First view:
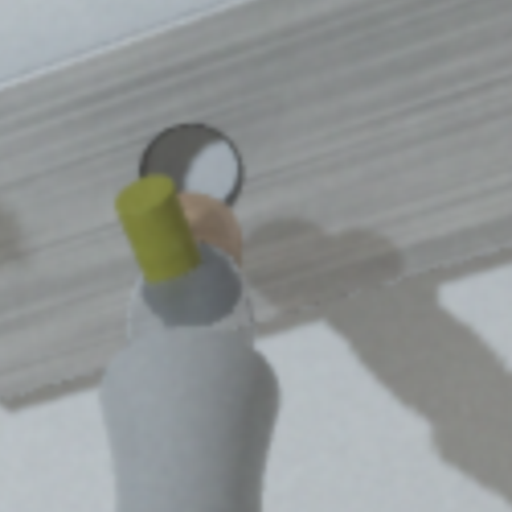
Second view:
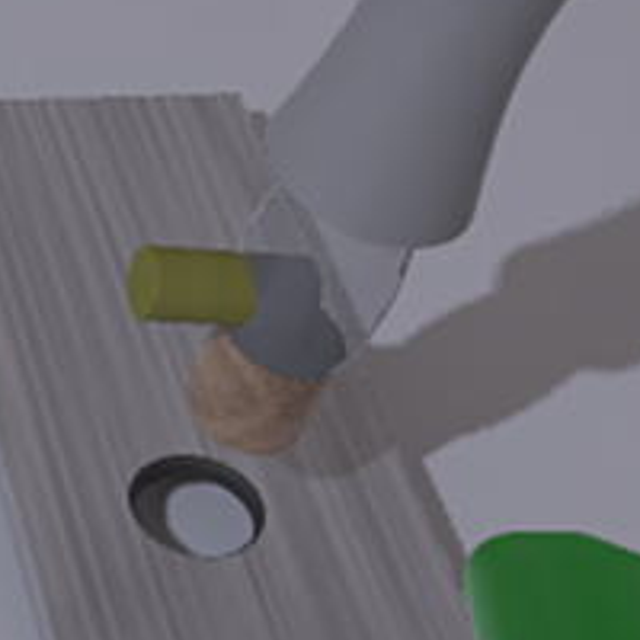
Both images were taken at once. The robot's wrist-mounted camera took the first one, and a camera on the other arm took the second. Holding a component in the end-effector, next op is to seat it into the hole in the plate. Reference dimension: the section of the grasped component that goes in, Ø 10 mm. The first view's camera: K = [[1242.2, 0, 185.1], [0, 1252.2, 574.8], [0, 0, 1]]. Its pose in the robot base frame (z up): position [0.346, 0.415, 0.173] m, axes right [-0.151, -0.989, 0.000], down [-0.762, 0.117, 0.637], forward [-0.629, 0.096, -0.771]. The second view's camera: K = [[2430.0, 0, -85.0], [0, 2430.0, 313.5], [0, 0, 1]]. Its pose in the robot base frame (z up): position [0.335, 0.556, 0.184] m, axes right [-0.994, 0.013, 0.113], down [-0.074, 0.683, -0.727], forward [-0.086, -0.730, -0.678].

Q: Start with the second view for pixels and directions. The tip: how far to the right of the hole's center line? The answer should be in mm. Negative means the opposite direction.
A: 1.4
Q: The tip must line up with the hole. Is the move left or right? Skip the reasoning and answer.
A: Left
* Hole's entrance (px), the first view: [191, 176]
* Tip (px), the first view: [192, 234]
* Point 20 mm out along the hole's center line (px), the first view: [191, 258]
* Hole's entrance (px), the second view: [197, 505]
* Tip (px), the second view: [243, 409]
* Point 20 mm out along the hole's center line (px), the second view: [247, 326]
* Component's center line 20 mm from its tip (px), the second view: [339, 227]
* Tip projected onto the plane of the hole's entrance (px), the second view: [214, 507]
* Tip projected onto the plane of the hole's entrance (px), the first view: [191, 189]
